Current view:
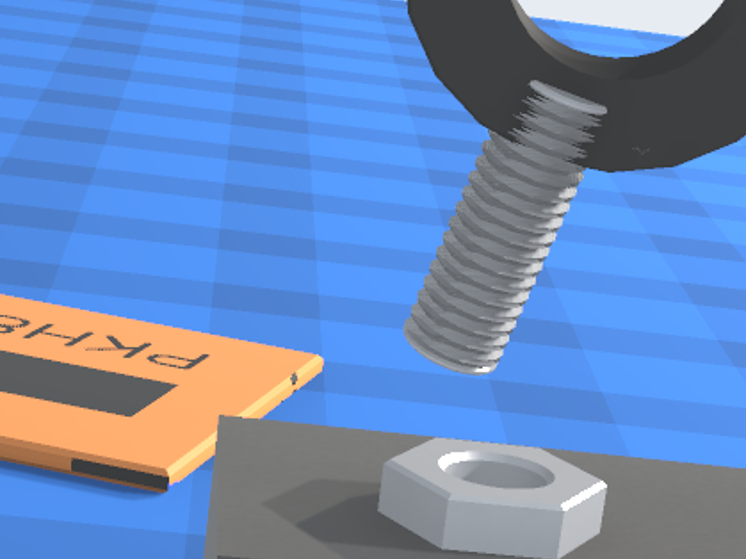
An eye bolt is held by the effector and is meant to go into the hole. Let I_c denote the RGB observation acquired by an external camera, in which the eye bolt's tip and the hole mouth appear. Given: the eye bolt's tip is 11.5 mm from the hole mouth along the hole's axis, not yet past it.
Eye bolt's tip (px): x=448, y=349
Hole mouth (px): x=496, y=469
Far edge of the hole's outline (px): x=498, y=455
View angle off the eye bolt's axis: 67°
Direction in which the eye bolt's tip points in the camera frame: [-0.38, 0.82, 0.43]
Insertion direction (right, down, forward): [-0.14, 0.94, 0.30]
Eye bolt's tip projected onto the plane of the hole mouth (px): x=429, y=491
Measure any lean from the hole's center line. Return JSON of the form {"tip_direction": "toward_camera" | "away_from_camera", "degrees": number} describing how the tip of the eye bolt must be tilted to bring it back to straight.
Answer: {"tip_direction": "toward_camera", "degrees": 9}
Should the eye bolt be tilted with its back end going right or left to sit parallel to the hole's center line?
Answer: Left
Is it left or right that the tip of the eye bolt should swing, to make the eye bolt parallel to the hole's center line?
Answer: Right
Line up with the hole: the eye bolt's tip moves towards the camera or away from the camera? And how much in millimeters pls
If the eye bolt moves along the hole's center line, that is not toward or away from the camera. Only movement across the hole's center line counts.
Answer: 8.3 mm away
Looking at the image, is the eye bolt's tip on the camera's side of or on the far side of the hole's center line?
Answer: Camera's side
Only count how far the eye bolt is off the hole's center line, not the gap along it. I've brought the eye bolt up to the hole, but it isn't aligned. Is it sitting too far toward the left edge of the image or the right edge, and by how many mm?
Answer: The left edge, 5.0 mm
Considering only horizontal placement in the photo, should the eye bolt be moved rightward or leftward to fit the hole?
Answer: It should be moved rightward.
